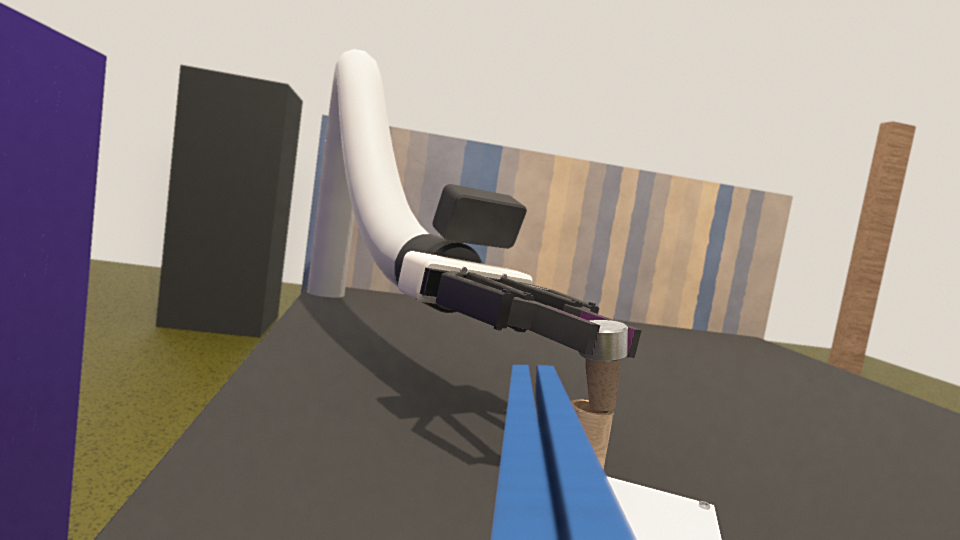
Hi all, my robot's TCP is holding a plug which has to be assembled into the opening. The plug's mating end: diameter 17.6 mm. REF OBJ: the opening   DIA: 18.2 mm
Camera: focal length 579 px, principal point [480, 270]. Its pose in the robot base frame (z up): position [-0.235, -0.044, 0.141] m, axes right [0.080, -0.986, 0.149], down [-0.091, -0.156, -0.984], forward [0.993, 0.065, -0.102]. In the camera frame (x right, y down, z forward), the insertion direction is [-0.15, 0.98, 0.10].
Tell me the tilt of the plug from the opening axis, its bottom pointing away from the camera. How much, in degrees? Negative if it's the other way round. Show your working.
If it were straight, the plug would be seen about 73° from end-on
It's seen about 69° from end-on
Its top leans 73 - 69 = 4° closer to the camera, so its bottom points farther from the camera
=> 4
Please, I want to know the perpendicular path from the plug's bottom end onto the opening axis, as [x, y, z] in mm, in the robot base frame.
[2.6, 5.1, 0.0]
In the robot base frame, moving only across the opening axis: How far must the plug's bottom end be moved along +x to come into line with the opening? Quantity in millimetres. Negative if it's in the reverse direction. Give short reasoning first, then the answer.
Move right ≈ -5.5 mm, along [-0.17, -0.99, 0.00]
Move farther from the camera ≈ 1.7 mm, along [0.99, -0.17, 0.00]
x: -5.5 × -0.17 + 1.7 × 0.99 = 2.6 mm
=> 2.6
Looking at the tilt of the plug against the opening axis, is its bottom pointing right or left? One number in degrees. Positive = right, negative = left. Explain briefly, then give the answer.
Bottom at [602, 406]
30 mm back along its center line: [602, 350]
If it were straight, that would be at [612, 350]
The difference has a component of 9.1 px left
At about 1.99 px/mm, that's 9.1 / 1.99 = 4.6 mm
Its top leans asin(4.6 / 30) = 9° that way, so its bottom points right
=> 9
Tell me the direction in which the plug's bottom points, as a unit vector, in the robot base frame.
[0.06, -0.16, -0.98]
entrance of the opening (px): [591, 407]
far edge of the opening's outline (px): [592, 402]
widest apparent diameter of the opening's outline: 35 px
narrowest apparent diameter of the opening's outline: 10 px
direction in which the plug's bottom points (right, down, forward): [0.02, 0.99, 0.15]
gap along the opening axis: 2.4 mm
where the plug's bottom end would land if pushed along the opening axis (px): [601, 410]
